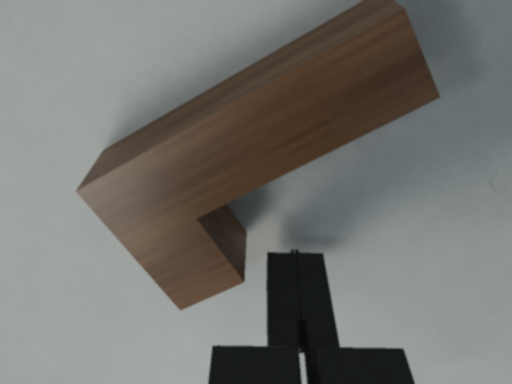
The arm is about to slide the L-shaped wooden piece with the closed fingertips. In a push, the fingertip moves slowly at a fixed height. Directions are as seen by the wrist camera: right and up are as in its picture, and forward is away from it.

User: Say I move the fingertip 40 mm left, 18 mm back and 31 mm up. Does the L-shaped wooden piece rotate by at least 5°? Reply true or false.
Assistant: true
